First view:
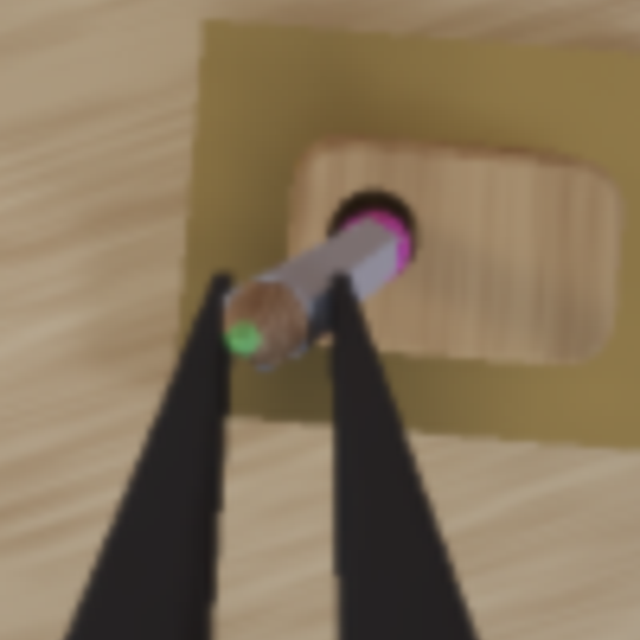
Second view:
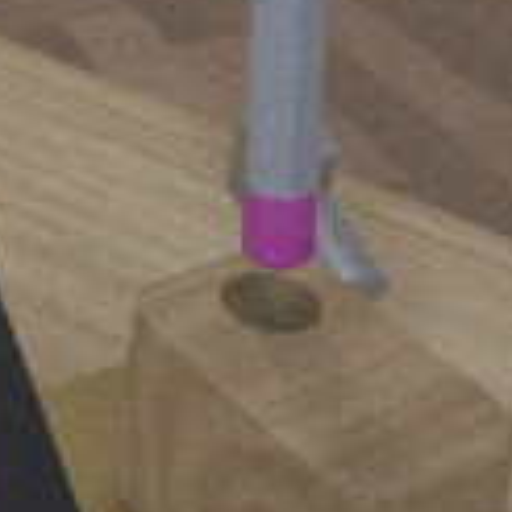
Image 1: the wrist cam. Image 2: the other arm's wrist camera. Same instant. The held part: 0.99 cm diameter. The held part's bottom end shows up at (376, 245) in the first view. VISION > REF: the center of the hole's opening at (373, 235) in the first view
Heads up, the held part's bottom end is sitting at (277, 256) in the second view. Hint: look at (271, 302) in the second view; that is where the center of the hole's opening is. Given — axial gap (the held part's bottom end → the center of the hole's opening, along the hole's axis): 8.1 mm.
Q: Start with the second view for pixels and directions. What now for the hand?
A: Swing the held part's tail end 7° right and 6° to the near side, pivoting on its leading end. Then push it straight in.
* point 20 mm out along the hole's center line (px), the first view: (378, 247)
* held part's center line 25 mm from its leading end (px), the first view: (354, 261)
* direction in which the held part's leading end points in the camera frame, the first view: [0.15, 0.01, 0.99]
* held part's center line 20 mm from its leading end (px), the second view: (283, 121)
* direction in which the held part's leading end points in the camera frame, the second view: [0.02, 0.94, 0.33]
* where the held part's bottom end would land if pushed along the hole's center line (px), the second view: (268, 305)
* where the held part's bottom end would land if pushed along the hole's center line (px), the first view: (375, 240)
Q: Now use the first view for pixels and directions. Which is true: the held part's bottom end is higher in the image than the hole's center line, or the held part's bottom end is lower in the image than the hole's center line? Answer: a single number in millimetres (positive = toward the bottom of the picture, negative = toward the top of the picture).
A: 0.8
